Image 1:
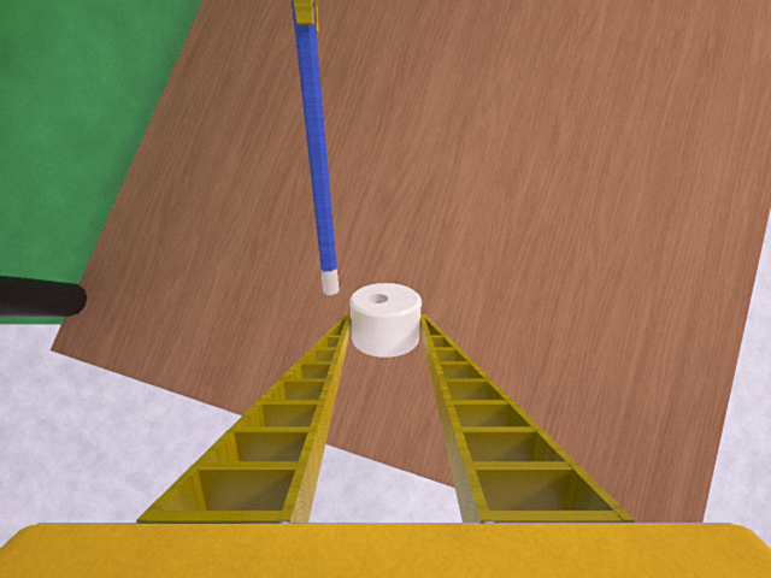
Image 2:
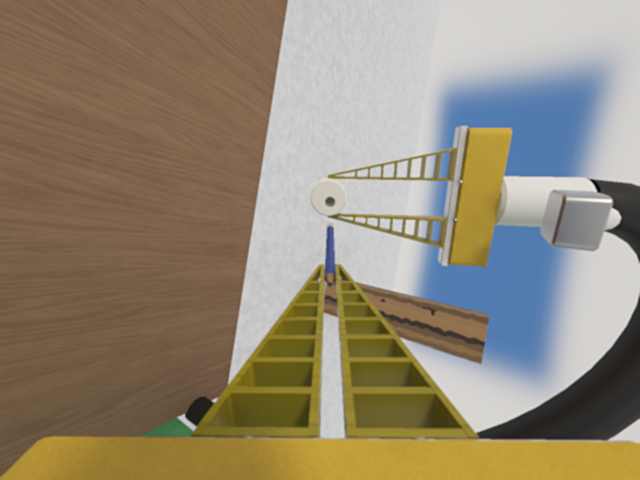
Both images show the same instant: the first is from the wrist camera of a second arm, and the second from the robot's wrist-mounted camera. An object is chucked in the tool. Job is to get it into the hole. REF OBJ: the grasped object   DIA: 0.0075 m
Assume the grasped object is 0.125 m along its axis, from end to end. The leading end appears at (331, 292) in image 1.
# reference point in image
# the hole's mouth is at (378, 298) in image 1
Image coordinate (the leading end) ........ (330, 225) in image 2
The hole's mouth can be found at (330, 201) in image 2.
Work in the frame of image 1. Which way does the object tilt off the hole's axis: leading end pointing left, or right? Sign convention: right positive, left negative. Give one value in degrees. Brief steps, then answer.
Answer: Leading end at (331, 292)
50 mm back along its center line: (320, 185)
If it were straight, that would be at (322, 185)
The difference has a component of 2.3 px left
At about 2.42 px/mm, that's 2.3 / 2.42 = 1.0 mm
Its back end leans asin(1.0 / 50) = 1° that way, so its leading end points right
Answer: +1

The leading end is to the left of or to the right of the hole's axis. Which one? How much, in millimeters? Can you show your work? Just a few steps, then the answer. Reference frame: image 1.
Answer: Leading end at (331, 292), hole at (378, 298)
Gap along the axis ≈ 3.3 mm
Pushed straight in, it lands at (331, 298)
Its miss has a component of 46.3 px left
Scale that way ≈ 2.06 px/mm
Offset = 46.3 / 2.06 = 22.5 mm
Answer: left, 22.5 mm

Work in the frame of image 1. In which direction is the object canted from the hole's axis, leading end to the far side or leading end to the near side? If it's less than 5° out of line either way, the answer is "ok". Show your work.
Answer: If it were straight, the object would be seen about 64° from end-on
It's seen about 65° from end-on
Its back end leans 65 - 64 = 1° to the far side, so its leading end points to the near side
Answer: ok

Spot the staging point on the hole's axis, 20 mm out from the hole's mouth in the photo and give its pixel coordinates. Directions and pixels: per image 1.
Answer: (377, 260)

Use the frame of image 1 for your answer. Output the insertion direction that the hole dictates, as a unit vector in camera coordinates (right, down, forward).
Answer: [0.00, 0.90, 0.43]

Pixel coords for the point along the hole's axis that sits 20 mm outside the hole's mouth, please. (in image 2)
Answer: (330, 205)

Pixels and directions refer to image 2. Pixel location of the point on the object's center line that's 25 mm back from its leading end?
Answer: (330, 233)

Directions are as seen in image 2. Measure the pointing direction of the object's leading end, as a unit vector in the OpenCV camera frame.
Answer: [0.04, -0.31, 0.95]

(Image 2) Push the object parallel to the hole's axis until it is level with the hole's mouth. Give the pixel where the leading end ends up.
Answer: (330, 224)

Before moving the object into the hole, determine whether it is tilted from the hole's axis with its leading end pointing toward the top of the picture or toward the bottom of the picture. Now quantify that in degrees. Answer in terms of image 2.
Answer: up, 1°

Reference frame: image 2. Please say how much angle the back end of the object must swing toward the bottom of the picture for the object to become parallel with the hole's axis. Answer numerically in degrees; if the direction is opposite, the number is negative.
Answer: -1
